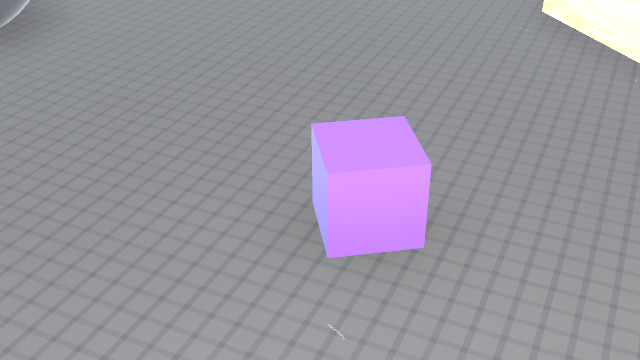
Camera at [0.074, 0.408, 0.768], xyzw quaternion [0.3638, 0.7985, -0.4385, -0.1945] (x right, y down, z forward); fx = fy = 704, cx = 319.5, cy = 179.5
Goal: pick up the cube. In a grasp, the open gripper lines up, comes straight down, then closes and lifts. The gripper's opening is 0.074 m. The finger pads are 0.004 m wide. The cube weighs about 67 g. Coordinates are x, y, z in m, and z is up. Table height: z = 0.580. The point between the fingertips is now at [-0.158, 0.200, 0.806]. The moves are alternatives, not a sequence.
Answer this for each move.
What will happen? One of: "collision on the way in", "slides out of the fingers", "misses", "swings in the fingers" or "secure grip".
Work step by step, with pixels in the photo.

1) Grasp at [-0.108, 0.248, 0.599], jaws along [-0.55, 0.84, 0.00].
Open fingertips: [236, 202] and [411, 215]
Their height above the table: 0.019 m
Way in: a finger hits the cube at [415, 165].
Answer: collision on the way in

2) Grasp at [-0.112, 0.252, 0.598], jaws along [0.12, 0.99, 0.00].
Open fingertips: [280, 175] and [401, 250]
Their height above the table: 0.018 m
Way in: clear.
The fingers overlap it by 0.024 m from their tips.
They meet a corner or a slope.
That's too steep for friction to hold.
Answer: slides out of the fingers
